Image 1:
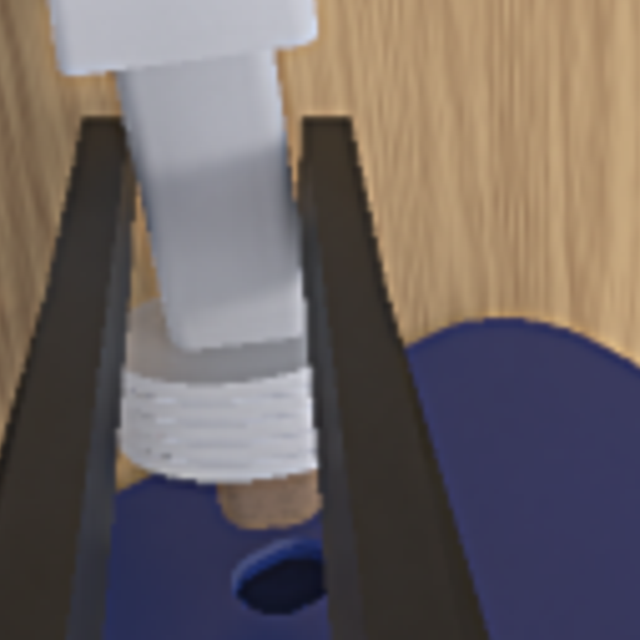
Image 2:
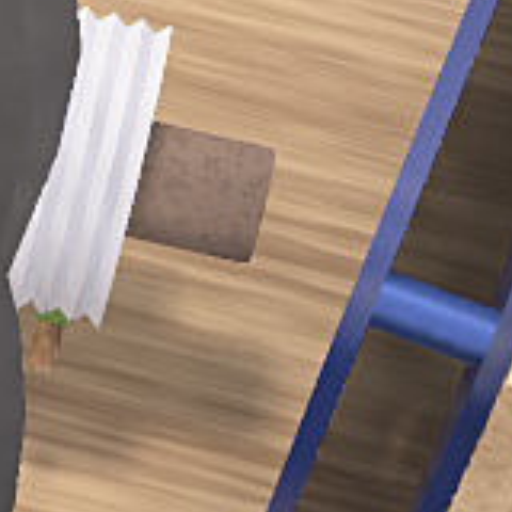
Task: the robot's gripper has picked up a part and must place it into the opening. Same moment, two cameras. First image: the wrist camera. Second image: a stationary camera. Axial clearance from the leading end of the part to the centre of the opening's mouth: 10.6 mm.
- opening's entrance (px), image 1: (288, 575)
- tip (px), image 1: (273, 499)
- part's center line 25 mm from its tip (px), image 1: (239, 316)
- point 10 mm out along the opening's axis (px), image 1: (288, 500)
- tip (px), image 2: (262, 206)
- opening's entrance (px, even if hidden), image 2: (379, 231)
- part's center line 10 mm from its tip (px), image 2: (154, 182)
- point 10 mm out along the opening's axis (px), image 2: (275, 192)
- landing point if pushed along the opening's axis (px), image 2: (372, 248)
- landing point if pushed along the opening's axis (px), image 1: (274, 579)
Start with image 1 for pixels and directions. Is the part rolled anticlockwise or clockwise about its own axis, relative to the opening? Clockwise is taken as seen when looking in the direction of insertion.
clockwise
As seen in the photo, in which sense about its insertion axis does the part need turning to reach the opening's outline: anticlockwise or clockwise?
anticlockwise
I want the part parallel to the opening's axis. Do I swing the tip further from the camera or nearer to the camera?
nearer
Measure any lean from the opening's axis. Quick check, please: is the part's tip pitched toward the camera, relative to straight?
No
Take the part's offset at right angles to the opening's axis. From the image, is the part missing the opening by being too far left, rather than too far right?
Yes
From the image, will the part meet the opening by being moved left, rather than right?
No
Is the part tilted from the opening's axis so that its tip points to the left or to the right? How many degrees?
right, 7°
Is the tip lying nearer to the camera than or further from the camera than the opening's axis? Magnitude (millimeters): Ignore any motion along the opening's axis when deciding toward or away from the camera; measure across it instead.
nearer, 0.7 mm
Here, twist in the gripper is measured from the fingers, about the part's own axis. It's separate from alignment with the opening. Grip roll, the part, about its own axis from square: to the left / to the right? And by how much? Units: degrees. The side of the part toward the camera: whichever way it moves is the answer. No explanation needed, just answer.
right, 1°
